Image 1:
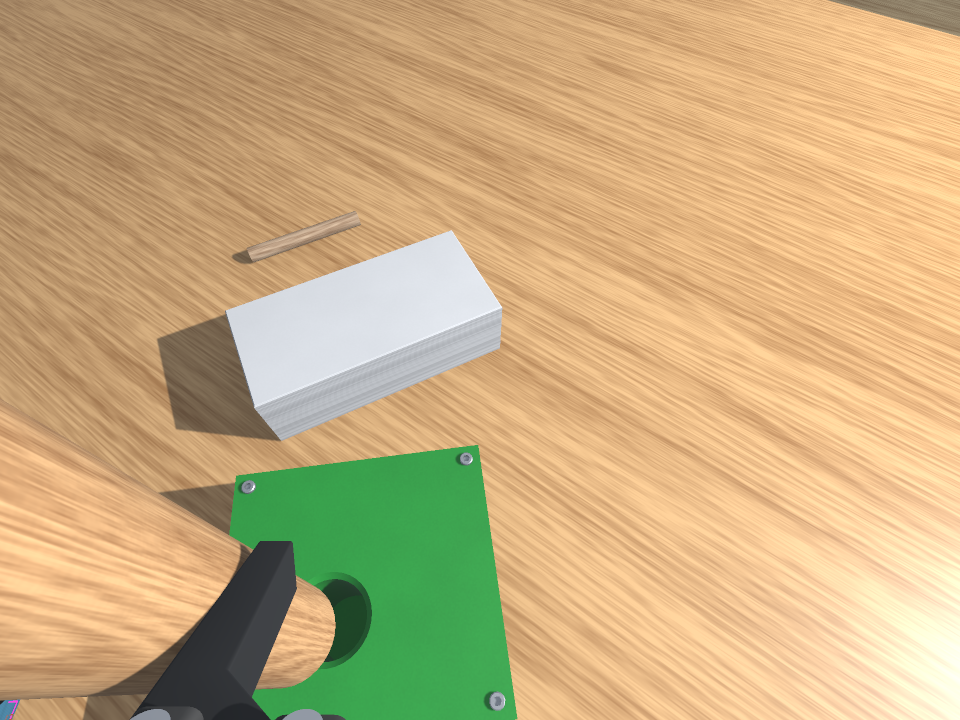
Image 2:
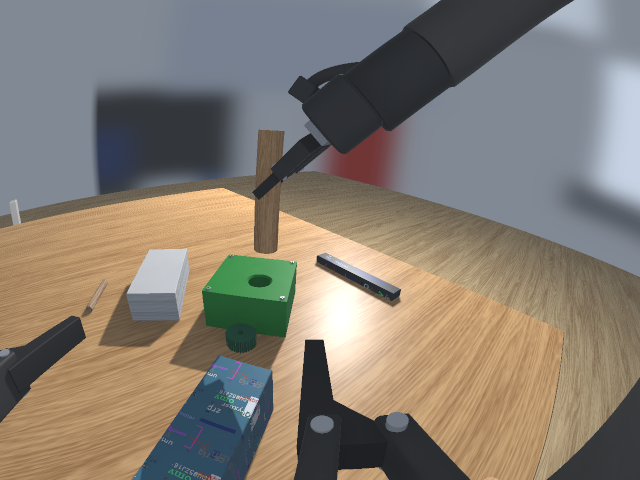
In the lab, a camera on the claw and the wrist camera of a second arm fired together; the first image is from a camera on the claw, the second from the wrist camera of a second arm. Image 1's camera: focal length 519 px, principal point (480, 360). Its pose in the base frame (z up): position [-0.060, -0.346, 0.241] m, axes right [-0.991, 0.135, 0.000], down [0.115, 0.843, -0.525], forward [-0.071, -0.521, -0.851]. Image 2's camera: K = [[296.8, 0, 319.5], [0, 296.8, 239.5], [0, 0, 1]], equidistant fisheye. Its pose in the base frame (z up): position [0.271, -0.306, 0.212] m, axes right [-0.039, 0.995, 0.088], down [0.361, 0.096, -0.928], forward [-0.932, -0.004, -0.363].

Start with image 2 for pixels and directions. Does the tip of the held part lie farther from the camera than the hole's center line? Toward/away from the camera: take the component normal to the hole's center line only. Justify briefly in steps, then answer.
Image 2: tip at (265, 249), hole at (259, 280)
Image 1: tip at (287, 632), hole at (328, 618)
Let g be the gap along the axis, d the offset away from image 2's camera, and s the offset to the right in image 2
s ≈ 6.6 mm
In image 2 it looks 33.1 mm out along the axis: 0.87 g + 0.5 d - 0.01 s = 33.1
In image 1 it looks 8.2 mm out along the axis: 0.27 g - 0.75 d - 0.61 s = 8.2
Solving: g = 39.3 mm, d = -2.1 mm
Final answer: no

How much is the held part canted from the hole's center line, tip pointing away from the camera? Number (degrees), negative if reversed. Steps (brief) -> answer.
If it were straight, the held part would be seen about 66° from end-on
It's seen about 67° from end-on
Its back end leans 67 - 66 = 1° farther from the camera, so its tip points closer to the camera
Final answer: -1

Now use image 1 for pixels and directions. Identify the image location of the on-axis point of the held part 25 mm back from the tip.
(253, 623)

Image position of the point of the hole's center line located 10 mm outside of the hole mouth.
(320, 615)

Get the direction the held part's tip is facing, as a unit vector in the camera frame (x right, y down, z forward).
[-0.01, 0.52, 0.85]

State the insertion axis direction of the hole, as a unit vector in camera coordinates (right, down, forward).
[0.00, 0.53, 0.85]

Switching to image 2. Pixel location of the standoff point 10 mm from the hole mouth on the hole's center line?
(259, 272)

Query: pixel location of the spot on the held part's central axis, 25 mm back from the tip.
(266, 226)

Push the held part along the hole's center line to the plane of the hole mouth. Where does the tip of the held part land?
(265, 281)

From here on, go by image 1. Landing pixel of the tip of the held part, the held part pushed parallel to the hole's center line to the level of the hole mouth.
(325, 642)
